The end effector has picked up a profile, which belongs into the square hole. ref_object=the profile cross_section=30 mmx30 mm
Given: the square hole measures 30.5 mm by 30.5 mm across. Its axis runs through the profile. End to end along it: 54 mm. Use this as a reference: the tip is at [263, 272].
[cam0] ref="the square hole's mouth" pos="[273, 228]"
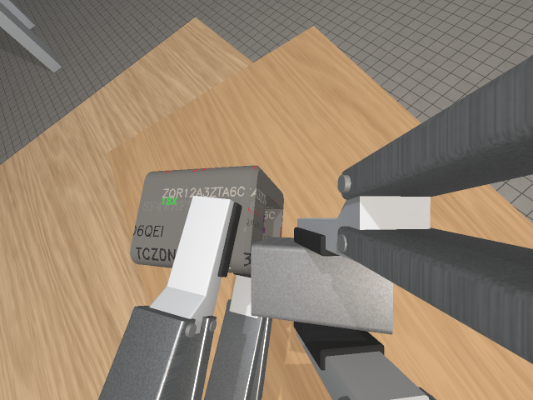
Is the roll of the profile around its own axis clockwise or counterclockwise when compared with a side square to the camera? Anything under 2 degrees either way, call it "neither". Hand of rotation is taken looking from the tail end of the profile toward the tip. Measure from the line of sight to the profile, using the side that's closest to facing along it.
counterclockwise

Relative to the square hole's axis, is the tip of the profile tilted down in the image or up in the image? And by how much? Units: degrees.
0.8 degrees up

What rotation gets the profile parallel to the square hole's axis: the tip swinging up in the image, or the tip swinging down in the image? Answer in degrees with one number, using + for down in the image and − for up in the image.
0.8

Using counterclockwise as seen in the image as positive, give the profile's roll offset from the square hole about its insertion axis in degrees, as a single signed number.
16.0

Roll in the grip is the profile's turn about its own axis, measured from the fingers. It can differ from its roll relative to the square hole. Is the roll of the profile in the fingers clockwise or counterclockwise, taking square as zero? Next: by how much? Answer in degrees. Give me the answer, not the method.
0.0 degrees

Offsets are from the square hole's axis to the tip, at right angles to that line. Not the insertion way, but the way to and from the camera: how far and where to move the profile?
24 mm farther from the camera

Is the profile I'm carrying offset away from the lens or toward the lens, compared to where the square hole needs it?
It's offset toward the lens.

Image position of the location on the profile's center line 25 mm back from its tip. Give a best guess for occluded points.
[317, 277]

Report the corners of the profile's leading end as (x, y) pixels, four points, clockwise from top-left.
[251, 244], [272, 236], [272, 295], [250, 317]

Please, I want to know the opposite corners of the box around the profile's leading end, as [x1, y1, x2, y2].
[250, 236, 272, 317]

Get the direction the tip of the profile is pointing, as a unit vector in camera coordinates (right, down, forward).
[-0.95, -0.01, 0.31]

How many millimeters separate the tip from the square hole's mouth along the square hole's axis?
4 mm

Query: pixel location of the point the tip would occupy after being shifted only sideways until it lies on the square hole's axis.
[280, 228]

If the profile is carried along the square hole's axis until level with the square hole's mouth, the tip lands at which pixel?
[255, 271]

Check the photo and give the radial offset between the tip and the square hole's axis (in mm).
33

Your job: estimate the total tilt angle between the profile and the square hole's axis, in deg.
1.5
